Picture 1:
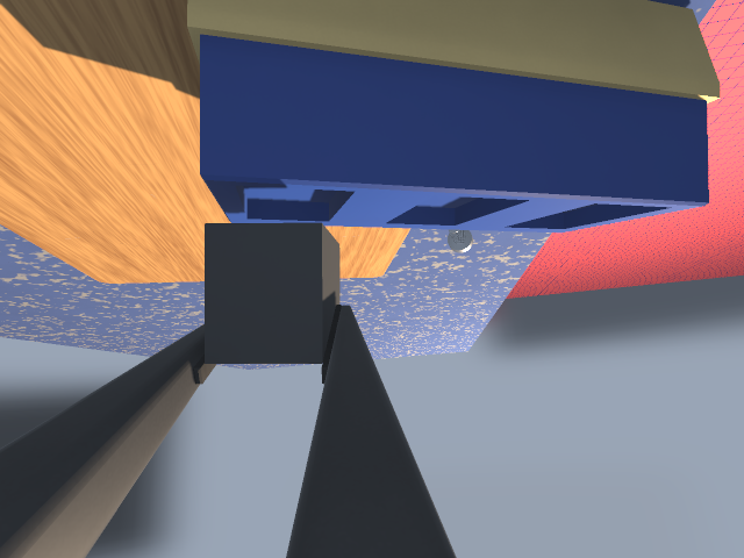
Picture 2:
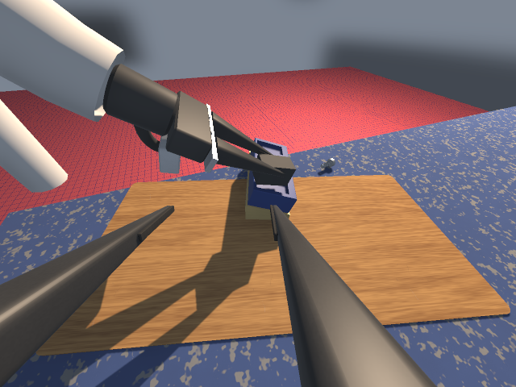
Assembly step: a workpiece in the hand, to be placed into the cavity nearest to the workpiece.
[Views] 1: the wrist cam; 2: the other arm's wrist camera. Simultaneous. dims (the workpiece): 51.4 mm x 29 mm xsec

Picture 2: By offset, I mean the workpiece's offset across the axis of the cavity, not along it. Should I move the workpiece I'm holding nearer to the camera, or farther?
I should move it farther.
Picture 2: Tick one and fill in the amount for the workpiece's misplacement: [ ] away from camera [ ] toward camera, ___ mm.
Toward camera, 5 mm
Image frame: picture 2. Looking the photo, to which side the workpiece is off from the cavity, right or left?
Left
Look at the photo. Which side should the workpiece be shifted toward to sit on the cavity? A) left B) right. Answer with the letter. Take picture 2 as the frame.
B
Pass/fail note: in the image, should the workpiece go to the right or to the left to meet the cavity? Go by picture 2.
To the right
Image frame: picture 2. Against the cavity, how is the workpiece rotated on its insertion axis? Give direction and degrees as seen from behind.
Anticlockwise 14.0°
